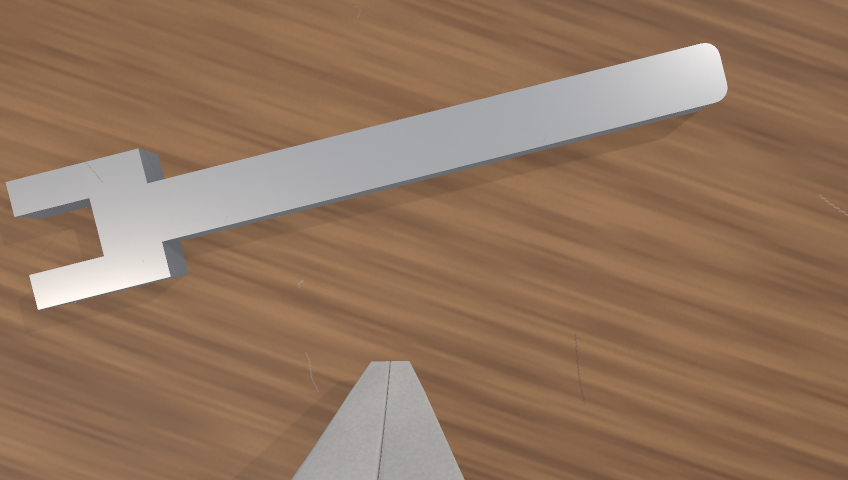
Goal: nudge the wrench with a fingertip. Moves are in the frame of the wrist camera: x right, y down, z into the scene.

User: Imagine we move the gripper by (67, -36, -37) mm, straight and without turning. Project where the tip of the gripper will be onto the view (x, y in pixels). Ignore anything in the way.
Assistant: (722, 253)

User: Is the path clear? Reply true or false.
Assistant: true
